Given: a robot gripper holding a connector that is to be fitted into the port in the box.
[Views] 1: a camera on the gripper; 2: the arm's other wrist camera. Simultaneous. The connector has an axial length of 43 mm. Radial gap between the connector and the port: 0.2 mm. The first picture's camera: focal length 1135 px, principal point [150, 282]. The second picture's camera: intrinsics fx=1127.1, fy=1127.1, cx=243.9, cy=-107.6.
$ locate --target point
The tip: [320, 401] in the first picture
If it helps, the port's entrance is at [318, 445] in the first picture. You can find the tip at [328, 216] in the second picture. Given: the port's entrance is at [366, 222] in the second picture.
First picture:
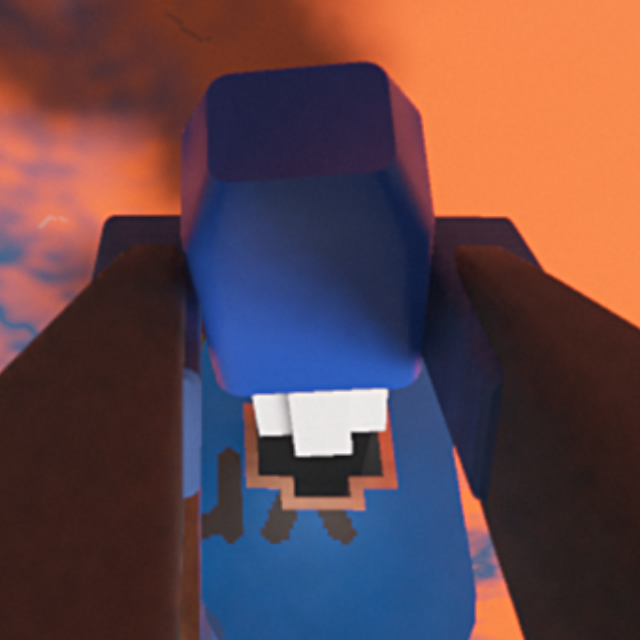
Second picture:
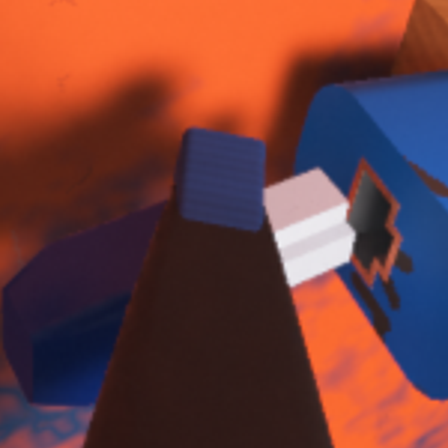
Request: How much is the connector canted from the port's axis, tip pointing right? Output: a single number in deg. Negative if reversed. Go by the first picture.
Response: 6
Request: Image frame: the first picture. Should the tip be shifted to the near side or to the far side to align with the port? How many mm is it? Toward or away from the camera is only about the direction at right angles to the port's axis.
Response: 2 mm to the near side
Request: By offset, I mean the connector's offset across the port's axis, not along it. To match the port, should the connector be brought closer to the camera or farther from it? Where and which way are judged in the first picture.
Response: Closer
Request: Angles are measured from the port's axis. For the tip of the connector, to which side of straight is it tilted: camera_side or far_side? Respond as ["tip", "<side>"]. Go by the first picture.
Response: ["tip", "far_side"]
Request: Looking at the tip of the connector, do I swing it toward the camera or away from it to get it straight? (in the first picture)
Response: Toward
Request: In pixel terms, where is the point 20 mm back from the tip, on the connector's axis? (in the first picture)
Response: [312, 298]
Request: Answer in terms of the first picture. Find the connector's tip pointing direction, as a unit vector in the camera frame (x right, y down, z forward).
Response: [0.16, 0.51, 0.85]
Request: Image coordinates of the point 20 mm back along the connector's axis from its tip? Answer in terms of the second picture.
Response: [195, 272]
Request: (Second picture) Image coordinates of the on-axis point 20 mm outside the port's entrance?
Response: [230, 249]
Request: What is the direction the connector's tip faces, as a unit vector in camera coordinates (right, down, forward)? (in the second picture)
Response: [0.85, -0.19, 0.50]
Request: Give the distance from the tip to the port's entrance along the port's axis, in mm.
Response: 5
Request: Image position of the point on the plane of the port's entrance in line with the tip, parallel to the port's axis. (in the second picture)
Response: [357, 210]
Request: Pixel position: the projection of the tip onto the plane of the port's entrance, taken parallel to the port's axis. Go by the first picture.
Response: [316, 425]
